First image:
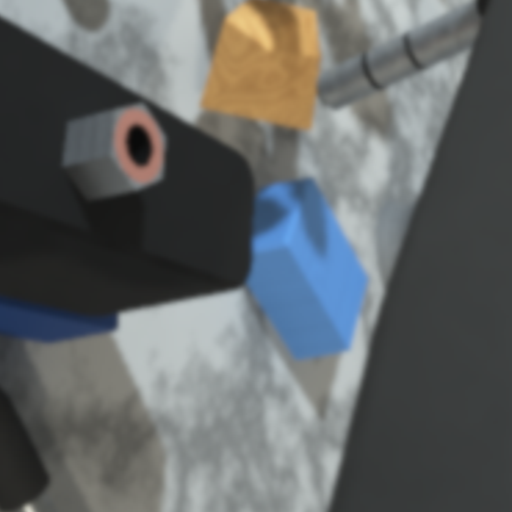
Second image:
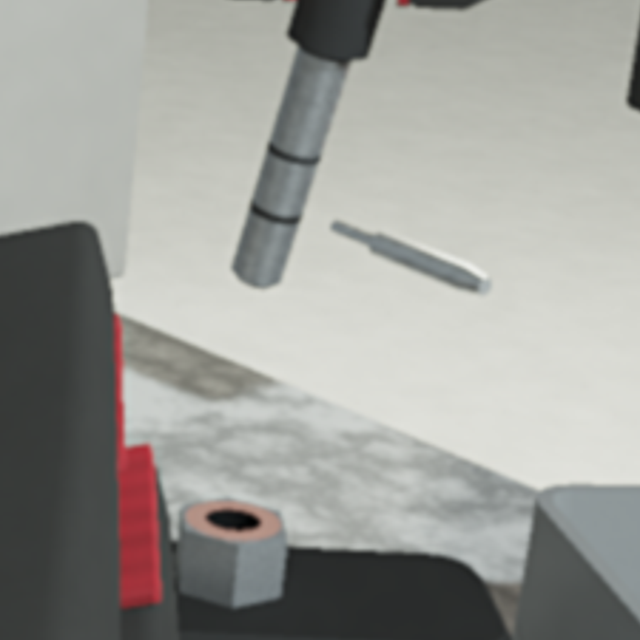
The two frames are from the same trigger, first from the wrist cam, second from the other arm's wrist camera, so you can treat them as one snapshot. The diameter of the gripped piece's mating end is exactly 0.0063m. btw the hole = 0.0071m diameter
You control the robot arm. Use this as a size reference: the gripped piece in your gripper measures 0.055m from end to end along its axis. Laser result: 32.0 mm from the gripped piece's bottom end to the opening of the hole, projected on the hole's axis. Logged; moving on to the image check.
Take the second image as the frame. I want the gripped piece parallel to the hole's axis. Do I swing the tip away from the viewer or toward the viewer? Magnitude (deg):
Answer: toward, 6 deg
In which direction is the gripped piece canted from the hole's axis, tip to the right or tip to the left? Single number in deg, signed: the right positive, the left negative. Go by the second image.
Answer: -10
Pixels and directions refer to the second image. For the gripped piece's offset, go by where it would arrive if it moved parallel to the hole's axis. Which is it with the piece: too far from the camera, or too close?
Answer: Too close to the camera, 2 mm.
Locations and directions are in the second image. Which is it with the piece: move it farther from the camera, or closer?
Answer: Move it farther from the camera, 2 mm.
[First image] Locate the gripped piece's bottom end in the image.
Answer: (324, 93)
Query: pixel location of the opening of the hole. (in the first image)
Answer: (139, 145)
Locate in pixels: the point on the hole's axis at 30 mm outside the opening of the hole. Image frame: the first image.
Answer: (310, 105)
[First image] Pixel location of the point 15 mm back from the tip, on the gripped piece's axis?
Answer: (406, 55)
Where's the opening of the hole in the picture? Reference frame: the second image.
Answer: (233, 520)
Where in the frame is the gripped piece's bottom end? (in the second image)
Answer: (254, 280)
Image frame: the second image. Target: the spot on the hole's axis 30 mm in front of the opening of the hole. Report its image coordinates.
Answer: (258, 292)
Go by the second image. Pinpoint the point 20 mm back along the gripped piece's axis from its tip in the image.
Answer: (302, 126)
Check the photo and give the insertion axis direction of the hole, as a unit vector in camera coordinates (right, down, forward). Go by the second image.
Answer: [-0.06, 0.92, 0.39]
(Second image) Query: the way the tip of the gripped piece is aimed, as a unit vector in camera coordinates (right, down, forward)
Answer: [-0.21, 0.84, 0.49]
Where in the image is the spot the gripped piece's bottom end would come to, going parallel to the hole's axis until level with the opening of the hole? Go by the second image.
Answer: (227, 525)
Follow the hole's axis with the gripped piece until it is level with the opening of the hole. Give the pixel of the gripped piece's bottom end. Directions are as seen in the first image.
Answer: (143, 136)
